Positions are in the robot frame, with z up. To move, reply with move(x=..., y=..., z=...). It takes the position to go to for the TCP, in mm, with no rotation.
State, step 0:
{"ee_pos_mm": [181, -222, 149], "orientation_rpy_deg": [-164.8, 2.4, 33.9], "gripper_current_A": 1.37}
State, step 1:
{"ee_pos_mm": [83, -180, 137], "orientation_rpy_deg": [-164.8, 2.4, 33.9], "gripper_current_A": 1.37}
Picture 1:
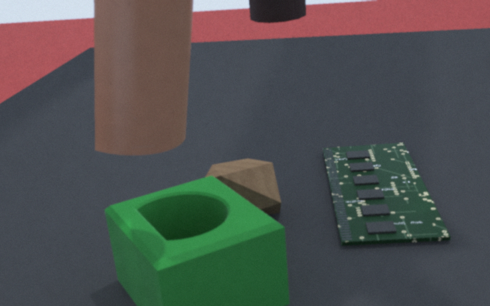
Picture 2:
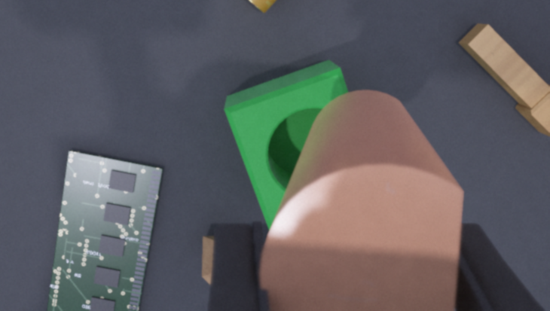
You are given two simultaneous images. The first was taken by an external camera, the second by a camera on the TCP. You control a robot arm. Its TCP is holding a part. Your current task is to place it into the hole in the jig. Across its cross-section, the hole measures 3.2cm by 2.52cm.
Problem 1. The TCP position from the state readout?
[83, -180, 137]
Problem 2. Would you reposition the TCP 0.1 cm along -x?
move(x=82, y=-180, z=137)
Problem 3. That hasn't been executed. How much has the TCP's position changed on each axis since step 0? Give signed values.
[-98, 42, -12]
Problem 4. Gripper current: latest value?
1.37 A
